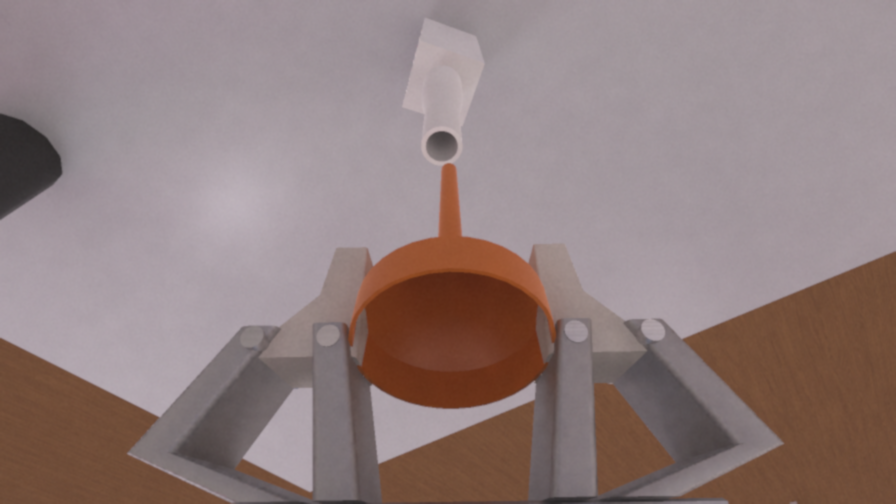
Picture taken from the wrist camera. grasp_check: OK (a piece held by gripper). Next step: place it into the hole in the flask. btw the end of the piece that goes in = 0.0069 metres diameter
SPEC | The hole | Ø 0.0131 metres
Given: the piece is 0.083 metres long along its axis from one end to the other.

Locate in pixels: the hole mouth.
(441, 146)

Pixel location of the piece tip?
(448, 170)

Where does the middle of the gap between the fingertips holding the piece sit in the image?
(450, 269)

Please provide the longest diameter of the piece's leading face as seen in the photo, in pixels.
15

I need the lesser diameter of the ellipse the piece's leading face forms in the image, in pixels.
14

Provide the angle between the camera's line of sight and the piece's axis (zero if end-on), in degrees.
26

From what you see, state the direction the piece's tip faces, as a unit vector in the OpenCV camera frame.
[-0.01, -0.59, 0.80]

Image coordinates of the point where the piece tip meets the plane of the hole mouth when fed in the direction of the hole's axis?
(448, 144)

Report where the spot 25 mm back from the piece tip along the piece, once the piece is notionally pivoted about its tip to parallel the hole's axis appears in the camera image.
(449, 205)

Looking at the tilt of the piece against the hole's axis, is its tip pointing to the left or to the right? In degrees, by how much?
0°

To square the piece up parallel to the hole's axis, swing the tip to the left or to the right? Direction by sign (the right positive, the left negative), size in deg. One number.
0

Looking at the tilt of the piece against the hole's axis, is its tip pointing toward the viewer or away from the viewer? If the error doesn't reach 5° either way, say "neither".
neither

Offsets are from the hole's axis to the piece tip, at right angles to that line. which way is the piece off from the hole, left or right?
right

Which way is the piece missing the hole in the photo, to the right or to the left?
It's missing it to the right.

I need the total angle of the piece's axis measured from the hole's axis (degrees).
0
